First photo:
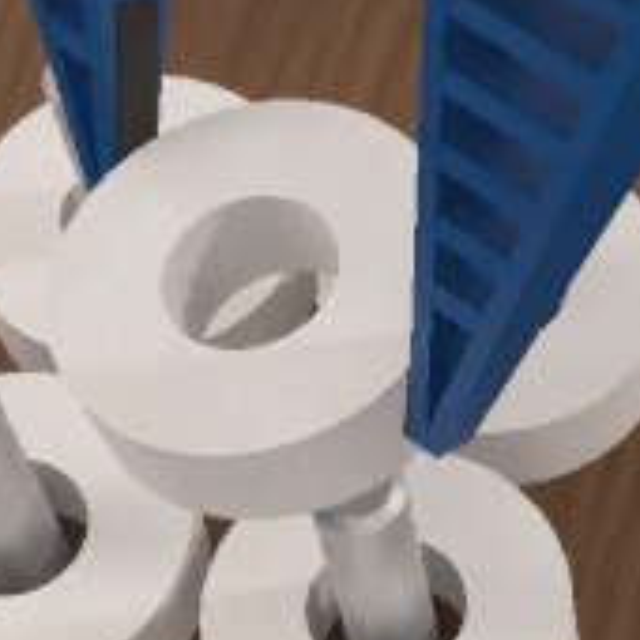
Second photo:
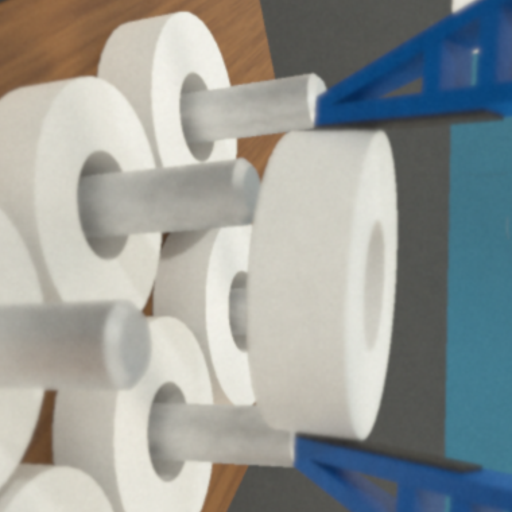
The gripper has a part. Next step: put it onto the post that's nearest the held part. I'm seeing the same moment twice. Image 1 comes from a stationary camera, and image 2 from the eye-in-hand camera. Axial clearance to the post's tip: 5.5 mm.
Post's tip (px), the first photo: (355, 485)
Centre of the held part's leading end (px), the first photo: (285, 344)
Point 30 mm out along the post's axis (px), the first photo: (303, 276)
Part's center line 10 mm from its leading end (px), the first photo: (250, 274)
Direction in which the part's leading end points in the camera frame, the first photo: [0.16, 0.39, 0.91]
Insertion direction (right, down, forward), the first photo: [0.03, 0.39, 0.92]
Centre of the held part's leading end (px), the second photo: (287, 280)
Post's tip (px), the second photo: (252, 191)
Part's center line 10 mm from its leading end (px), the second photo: (371, 285)
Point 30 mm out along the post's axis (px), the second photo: (503, 167)
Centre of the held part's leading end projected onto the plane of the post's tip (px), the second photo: (244, 282)
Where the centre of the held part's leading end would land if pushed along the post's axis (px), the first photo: (295, 380)
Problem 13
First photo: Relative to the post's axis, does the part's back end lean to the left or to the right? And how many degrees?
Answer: 7° left
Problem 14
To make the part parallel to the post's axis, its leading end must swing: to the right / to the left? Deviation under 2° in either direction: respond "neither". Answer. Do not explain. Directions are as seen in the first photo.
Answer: Left
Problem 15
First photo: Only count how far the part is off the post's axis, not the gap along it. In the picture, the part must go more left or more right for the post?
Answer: More right
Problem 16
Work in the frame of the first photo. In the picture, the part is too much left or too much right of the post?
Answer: Too much left
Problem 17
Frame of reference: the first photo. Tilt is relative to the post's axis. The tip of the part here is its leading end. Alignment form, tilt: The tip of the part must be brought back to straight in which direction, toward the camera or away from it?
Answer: The tip must be brought back 2° away from the camera.
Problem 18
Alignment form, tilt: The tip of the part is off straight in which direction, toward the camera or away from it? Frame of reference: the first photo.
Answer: The tip is off straight by 2° toward the camera.
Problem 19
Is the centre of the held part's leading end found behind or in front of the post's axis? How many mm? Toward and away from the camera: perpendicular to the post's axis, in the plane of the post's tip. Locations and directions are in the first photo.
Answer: 12 mm behind
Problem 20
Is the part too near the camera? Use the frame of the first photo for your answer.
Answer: No
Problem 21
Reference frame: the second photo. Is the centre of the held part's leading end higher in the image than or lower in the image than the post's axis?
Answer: Lower
